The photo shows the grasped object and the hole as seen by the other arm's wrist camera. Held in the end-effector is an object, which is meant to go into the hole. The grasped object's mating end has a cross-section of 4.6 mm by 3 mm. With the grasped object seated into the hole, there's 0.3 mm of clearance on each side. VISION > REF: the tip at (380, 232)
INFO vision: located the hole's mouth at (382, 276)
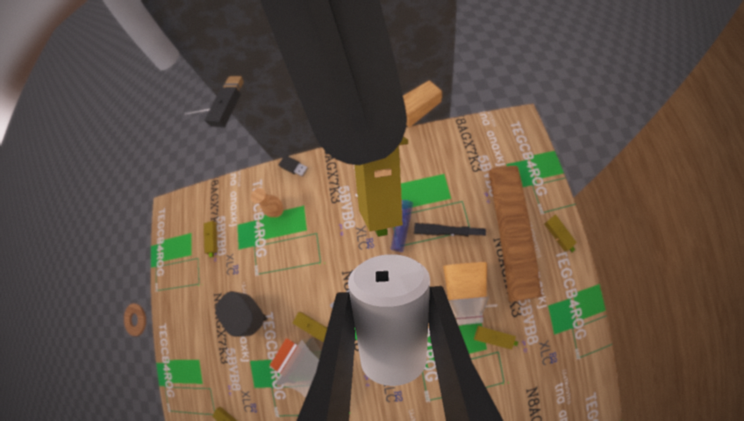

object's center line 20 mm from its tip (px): (375, 168)
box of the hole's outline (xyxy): [376, 270, 388, 281]
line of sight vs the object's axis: 60°
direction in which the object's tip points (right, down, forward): [0.08, 0.89, 0.44]
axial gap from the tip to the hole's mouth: 15.4 mm
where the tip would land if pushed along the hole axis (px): (383, 274)
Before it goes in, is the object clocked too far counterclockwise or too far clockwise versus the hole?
counterclockwise
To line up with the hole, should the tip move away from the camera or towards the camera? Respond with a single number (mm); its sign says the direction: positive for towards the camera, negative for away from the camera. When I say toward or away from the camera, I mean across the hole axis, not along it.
1.1
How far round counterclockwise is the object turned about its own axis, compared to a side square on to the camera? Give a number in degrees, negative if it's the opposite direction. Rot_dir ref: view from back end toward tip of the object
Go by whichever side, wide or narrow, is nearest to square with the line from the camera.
13
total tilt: 0°
